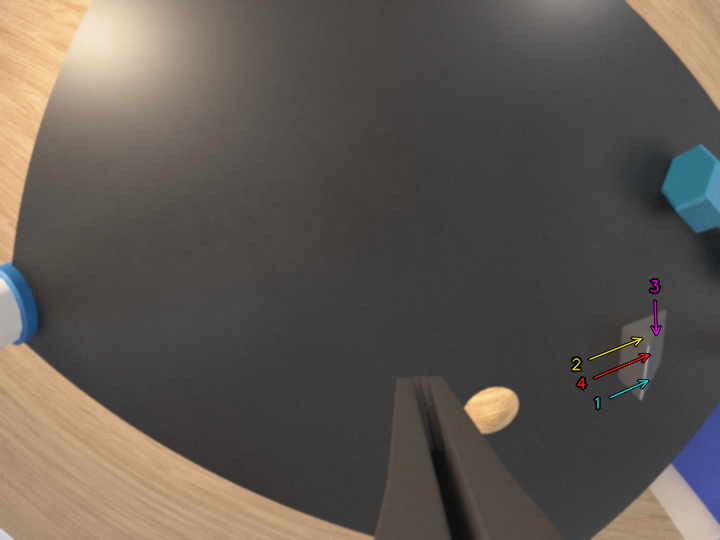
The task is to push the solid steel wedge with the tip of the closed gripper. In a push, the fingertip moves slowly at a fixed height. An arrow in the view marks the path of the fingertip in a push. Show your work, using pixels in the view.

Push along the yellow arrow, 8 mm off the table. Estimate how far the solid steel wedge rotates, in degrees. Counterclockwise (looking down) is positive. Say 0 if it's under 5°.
Center of mass: (644, 353)
Path: (589, 359) to (641, 338)
Looking along the push, its line passes 14 mm left of the center of mass.
Pushing on the left turns it clockwise.
Answer: -20
